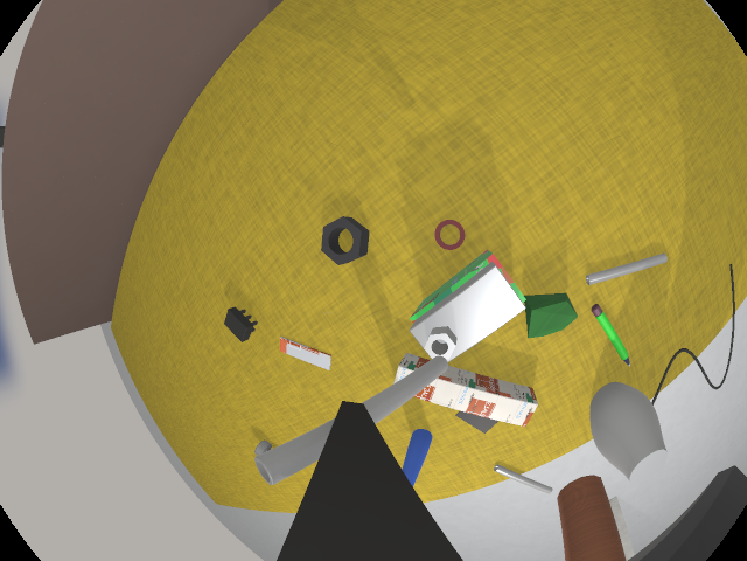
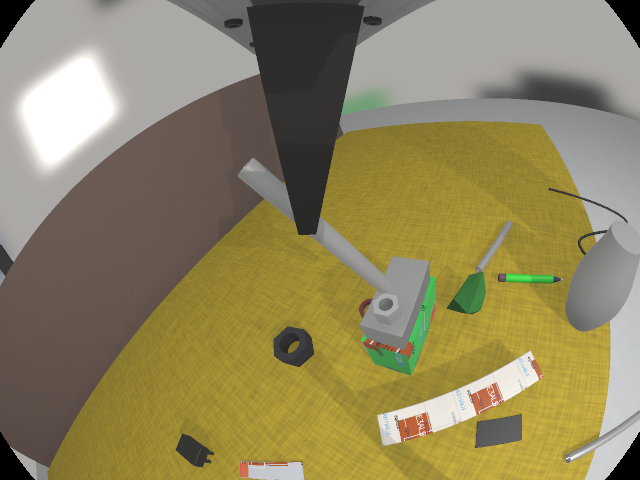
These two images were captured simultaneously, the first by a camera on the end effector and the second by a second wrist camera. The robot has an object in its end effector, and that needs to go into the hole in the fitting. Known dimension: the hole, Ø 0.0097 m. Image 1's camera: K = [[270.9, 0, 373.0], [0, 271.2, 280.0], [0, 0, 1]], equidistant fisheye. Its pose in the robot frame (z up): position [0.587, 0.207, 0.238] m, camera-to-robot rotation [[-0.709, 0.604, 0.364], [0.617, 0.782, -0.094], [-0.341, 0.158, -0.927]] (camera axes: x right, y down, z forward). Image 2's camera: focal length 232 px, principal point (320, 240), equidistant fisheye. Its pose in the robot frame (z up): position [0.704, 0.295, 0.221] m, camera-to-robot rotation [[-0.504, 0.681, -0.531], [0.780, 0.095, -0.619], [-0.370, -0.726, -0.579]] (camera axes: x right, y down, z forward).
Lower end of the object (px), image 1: (440, 364)
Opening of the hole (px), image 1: (439, 347)
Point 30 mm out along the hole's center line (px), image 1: (432, 371)
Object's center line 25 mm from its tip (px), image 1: (414, 383)
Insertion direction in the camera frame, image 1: [0.34, -0.16, 0.93]
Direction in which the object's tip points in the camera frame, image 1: [0.64, -0.08, 0.76]
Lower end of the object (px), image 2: (385, 286)
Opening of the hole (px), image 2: (385, 304)
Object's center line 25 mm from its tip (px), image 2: (361, 265)
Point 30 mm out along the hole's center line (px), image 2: (376, 275)
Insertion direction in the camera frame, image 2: [0.37, 0.73, 0.58]
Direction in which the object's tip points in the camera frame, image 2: [0.67, 0.55, 0.50]
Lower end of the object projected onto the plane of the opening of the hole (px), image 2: (390, 303)
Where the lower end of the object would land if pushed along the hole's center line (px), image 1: (444, 349)
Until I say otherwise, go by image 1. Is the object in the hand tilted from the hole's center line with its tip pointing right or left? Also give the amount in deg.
20° right
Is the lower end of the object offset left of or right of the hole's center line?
Right
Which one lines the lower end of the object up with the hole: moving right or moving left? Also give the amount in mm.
2.7 mm left
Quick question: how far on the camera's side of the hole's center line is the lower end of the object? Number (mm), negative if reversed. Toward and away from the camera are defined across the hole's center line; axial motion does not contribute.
-0.7
